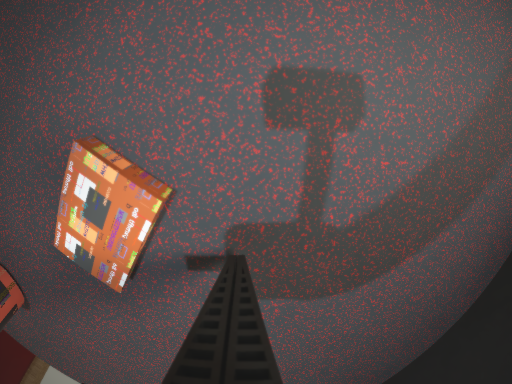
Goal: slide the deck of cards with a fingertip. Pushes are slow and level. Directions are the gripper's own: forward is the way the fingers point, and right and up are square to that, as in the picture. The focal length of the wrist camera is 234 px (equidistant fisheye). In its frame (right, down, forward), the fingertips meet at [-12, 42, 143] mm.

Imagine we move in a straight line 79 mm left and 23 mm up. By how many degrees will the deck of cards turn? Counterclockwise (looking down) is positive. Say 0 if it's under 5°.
0

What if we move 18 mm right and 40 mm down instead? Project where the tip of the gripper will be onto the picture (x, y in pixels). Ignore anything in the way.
[266, 299]

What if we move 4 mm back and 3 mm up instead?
[236, 258]
